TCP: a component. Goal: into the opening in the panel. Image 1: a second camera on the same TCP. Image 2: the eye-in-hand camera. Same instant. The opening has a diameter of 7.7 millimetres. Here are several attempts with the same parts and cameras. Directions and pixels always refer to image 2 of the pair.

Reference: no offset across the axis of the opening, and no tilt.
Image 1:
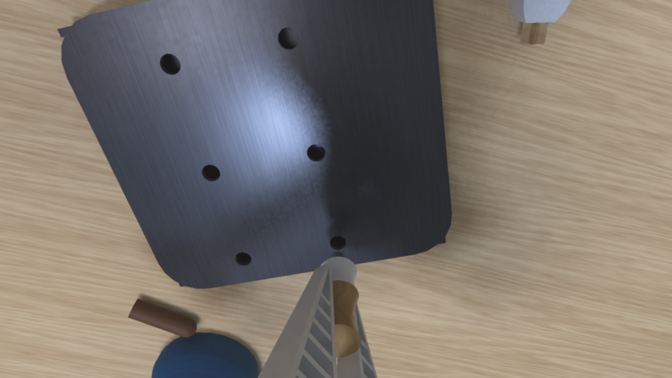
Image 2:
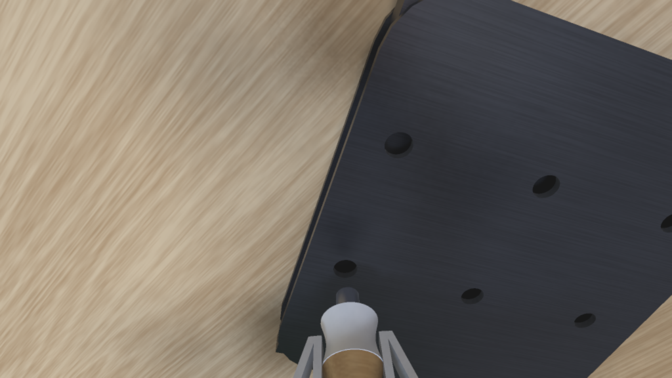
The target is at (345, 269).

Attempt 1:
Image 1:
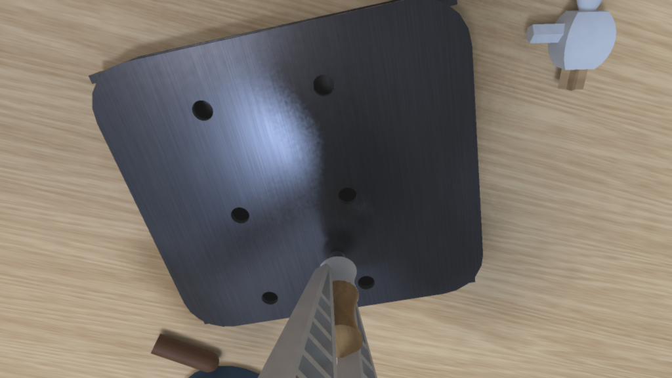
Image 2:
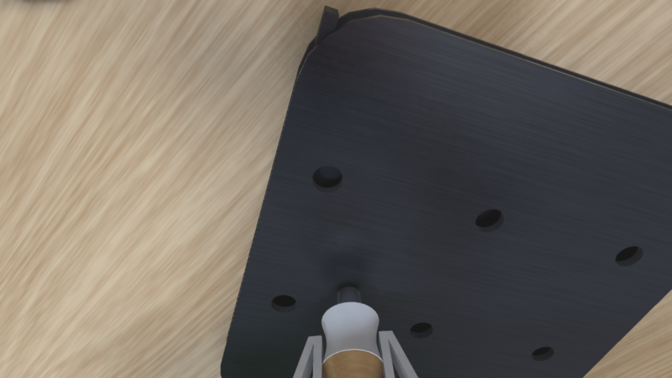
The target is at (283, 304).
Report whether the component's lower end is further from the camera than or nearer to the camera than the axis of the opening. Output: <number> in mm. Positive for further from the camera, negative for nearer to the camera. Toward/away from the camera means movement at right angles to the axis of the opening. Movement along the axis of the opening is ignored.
-5
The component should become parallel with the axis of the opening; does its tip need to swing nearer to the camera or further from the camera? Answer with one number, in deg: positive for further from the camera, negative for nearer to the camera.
1

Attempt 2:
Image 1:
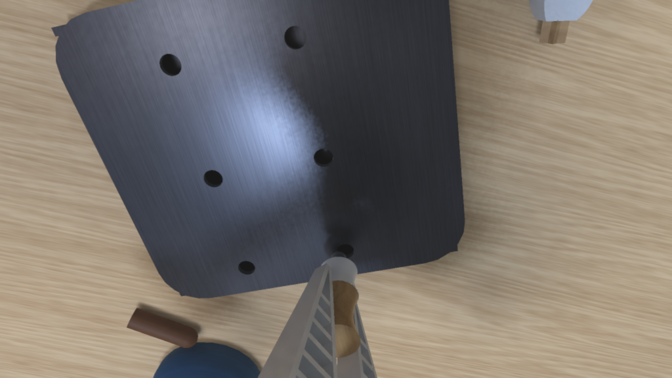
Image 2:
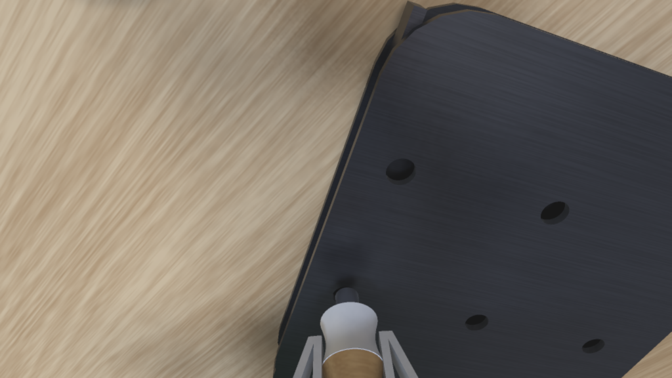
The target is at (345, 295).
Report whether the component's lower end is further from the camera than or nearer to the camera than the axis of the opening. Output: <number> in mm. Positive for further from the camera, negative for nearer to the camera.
-3
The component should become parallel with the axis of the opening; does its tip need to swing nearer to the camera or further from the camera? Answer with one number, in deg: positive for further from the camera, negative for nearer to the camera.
-1

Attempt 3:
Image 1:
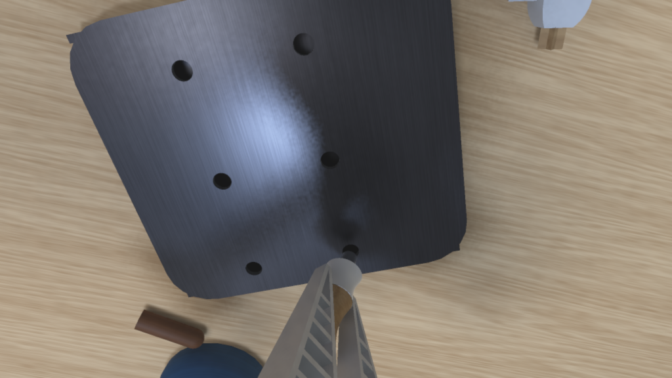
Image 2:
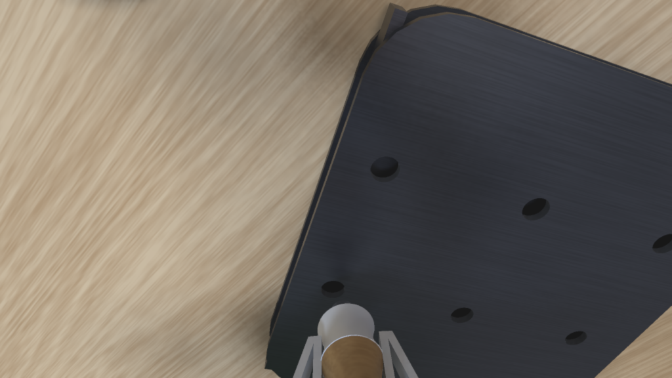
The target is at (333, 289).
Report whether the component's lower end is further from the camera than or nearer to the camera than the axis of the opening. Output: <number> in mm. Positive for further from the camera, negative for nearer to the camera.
1
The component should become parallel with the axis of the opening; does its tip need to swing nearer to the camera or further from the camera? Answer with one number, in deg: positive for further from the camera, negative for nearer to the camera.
-18
